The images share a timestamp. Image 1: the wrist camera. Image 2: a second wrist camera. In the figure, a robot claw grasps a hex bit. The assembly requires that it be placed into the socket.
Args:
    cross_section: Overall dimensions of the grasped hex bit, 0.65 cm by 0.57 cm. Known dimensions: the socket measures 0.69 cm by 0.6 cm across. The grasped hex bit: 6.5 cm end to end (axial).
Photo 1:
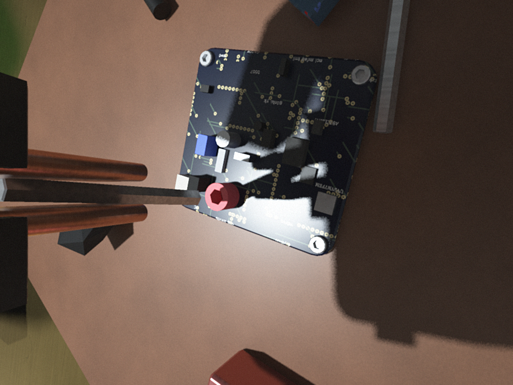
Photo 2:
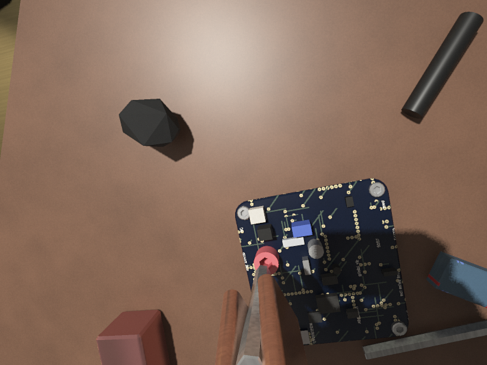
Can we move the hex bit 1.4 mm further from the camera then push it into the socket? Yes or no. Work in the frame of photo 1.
No. That move goes the wrong way. Swing the hex bit's rear end 5° toward the bottom of the picture and 4° nearer to the camera, pivoting on its tip. Roll it 15° clockwise, as seen from its rear end. Move the hex bit 1.4 mm nearer to the camera. Then push it straight in.
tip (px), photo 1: (195, 197)
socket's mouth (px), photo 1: (216, 196)
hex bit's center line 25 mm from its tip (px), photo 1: (143, 195)
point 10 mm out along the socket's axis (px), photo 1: (201, 198)
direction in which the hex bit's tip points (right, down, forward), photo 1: [0.55, 0.04, 0.83]
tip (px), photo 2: (263, 271)
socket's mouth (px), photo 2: (266, 264)
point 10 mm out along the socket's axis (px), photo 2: (264, 272)
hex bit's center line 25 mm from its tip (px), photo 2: (260, 294)
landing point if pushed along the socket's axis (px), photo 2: (265, 261)
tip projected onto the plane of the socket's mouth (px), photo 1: (213, 196)

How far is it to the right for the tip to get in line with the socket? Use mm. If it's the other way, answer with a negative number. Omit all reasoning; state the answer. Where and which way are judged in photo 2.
0.6
